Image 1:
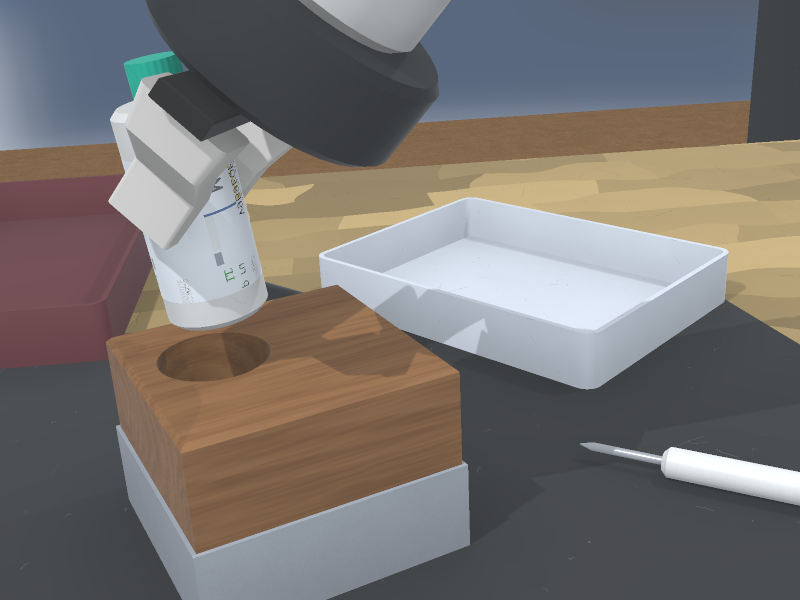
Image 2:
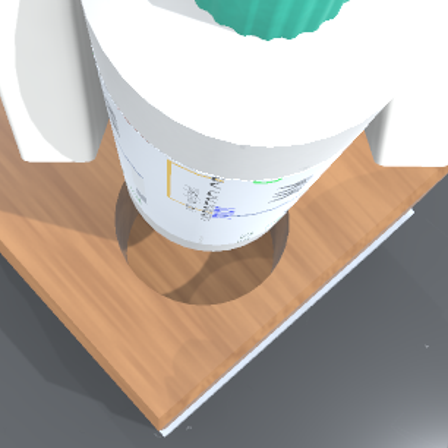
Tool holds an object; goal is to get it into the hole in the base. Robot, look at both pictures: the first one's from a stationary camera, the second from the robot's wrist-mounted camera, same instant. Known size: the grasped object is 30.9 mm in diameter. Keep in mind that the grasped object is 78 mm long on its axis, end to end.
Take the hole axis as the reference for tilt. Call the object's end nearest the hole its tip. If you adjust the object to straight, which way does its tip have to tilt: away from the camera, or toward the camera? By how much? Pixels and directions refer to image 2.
Toward the camera, 7 degrees
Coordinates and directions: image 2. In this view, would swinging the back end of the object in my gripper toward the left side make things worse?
No
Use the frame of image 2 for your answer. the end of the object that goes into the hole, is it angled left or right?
left
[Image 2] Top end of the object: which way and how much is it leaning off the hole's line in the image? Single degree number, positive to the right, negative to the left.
3°
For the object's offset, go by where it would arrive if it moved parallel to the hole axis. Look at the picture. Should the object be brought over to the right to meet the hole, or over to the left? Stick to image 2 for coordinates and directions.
left
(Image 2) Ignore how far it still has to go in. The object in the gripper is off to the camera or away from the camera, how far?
Away from the camera, 4.6 mm.
